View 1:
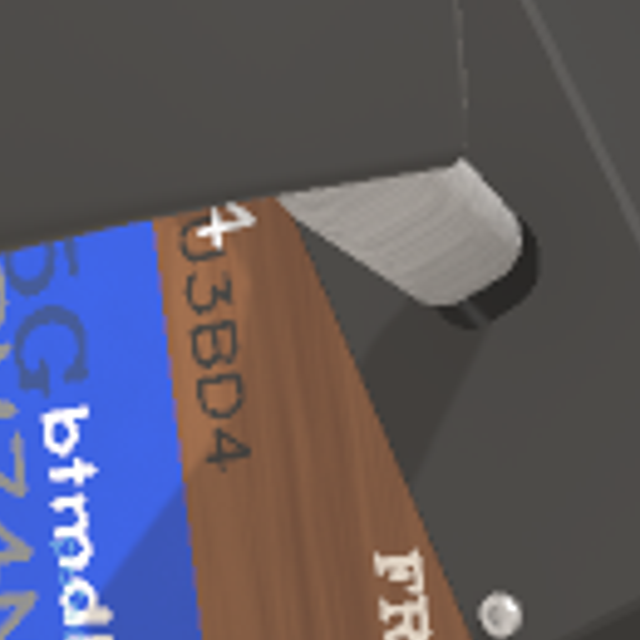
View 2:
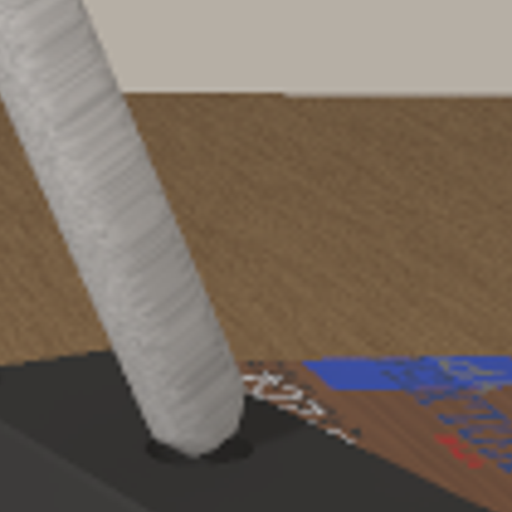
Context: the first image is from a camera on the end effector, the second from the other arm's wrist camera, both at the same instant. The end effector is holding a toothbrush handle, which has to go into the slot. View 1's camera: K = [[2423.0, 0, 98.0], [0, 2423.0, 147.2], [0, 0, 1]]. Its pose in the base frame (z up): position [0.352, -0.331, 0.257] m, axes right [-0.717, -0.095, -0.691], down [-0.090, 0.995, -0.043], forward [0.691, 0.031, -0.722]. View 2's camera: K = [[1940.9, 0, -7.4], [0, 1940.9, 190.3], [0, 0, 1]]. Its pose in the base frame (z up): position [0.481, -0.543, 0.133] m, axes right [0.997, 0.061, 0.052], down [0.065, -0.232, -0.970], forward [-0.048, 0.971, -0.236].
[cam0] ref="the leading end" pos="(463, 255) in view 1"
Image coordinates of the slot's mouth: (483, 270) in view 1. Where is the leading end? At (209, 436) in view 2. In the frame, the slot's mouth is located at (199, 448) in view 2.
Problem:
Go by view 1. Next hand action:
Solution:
Swing the toothbrush handle's rear end 7 degrees down in the image and 27 degrees away from the camera, pivoting on its leading end. Roll it 4 degrees clockwise, as seen from its rear end. Shift the toothbrush handle 1.5 mm down in the image and 0.9 mm towards the camera. Then push it straight in.
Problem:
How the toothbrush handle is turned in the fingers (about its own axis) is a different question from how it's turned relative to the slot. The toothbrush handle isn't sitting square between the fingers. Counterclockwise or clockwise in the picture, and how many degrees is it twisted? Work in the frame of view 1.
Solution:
Counterclockwise, 34°
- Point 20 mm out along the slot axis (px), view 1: (365, 268)
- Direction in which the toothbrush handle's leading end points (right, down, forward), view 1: [0.29, 0.17, 0.94]
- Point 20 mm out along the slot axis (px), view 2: (212, 294)
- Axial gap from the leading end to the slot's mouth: 2.3 mm
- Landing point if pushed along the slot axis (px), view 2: (208, 453)
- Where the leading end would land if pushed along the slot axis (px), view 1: (476, 255)
